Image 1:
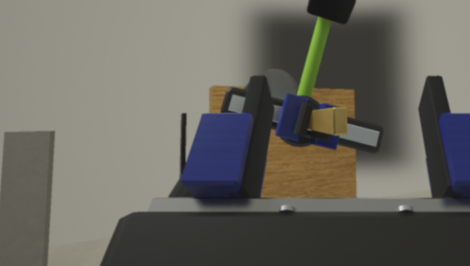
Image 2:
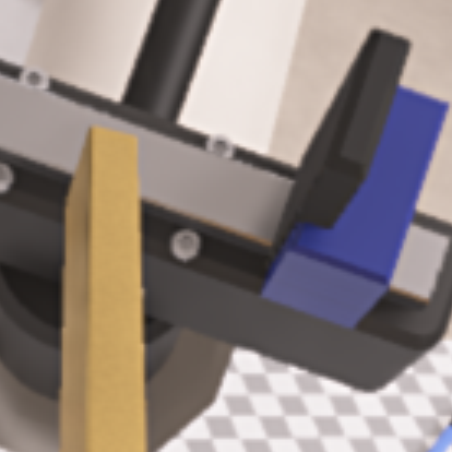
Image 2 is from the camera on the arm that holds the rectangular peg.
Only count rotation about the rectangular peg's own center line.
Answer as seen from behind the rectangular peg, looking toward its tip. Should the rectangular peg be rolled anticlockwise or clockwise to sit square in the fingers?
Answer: Anticlockwise
